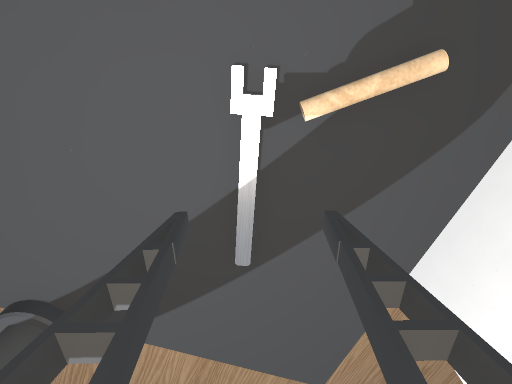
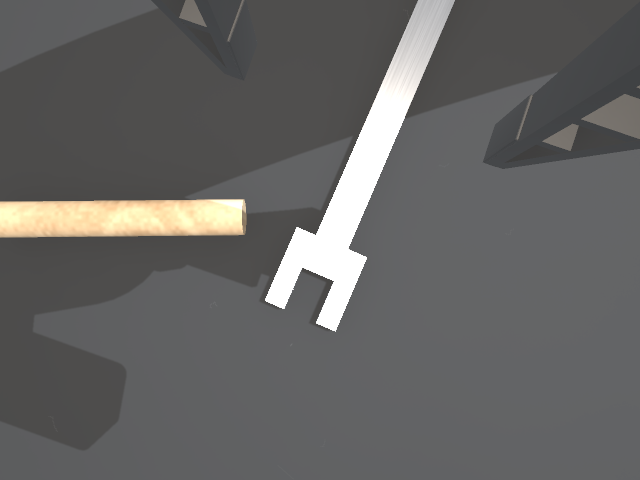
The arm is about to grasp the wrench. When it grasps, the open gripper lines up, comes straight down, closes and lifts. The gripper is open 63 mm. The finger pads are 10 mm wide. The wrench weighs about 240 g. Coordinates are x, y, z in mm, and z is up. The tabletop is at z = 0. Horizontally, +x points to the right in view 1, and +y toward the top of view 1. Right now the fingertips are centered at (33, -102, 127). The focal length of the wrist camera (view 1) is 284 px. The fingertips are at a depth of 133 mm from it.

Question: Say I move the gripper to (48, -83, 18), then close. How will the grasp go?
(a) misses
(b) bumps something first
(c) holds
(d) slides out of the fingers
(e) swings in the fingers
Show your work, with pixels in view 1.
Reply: Open fingertips: (233, 130) and (313, 129)
Their height above the table: 18 mm
Way in: clear.
Between the pads: nothing. They close 9 mm short of it.
Answer: a
